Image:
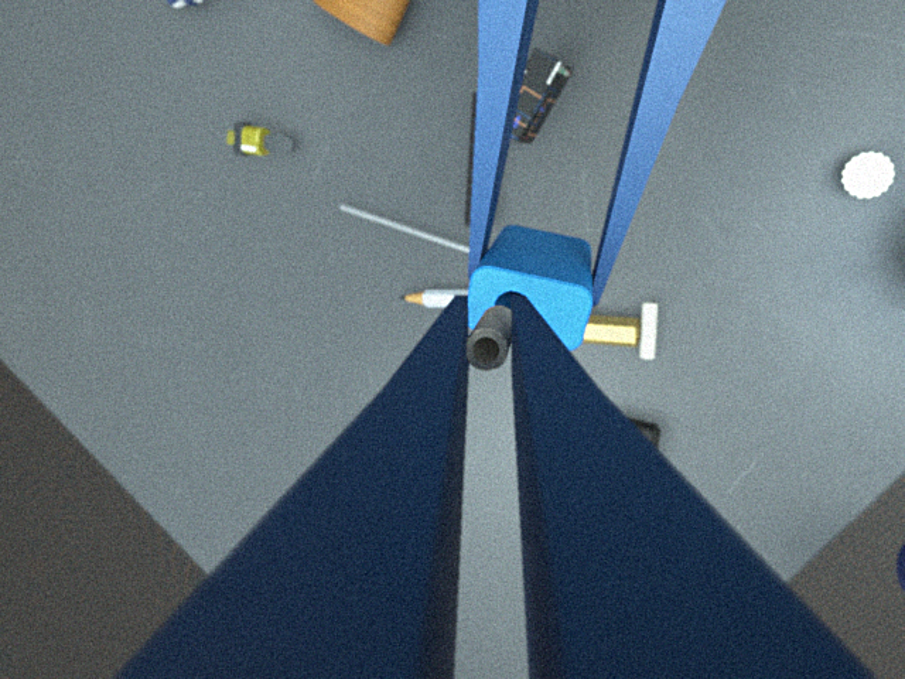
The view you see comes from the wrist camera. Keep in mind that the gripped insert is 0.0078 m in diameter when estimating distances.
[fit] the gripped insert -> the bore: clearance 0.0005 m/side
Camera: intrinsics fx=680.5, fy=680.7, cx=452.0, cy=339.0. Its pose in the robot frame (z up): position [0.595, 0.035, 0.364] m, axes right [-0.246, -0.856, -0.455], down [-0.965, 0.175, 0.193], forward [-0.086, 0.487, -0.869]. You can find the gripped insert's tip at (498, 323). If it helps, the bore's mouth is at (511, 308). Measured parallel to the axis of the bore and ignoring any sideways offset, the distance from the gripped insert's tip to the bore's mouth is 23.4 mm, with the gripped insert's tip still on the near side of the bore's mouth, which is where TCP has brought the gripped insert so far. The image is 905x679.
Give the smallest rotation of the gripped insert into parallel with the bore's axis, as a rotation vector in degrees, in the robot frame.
[-5, -7, -3]
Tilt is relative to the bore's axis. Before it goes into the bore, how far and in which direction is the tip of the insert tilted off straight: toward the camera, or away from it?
9° away from the camera
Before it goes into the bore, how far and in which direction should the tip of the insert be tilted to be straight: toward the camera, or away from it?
9° toward the camera
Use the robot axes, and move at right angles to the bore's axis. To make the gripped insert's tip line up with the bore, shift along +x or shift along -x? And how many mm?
-x, 4 mm
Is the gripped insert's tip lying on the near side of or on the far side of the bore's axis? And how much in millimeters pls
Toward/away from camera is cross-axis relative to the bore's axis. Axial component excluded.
near side, 3 mm
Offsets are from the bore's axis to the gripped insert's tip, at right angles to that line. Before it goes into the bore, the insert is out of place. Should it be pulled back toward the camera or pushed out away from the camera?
Pushed out
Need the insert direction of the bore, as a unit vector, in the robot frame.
[0.19, 0.23, -0.95]
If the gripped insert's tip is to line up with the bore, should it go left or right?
right
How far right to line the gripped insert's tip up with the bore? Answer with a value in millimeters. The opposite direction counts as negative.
2
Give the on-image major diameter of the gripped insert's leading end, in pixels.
36 px
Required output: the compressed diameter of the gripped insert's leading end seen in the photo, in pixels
35 px
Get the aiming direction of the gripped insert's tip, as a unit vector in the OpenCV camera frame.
[0.14, -0.19, 0.97]
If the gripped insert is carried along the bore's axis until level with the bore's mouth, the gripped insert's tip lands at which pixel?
(509, 294)
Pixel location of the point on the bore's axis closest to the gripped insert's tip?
(500, 338)
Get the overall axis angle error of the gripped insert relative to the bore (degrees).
9°
